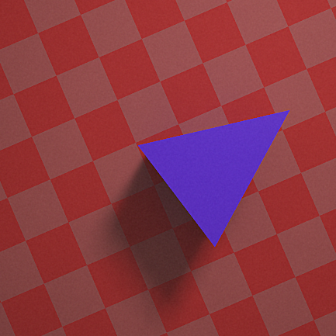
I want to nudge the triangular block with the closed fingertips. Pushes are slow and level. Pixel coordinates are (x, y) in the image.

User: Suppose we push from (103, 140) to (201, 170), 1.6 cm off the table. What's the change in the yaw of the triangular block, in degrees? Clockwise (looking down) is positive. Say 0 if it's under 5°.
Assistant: 0
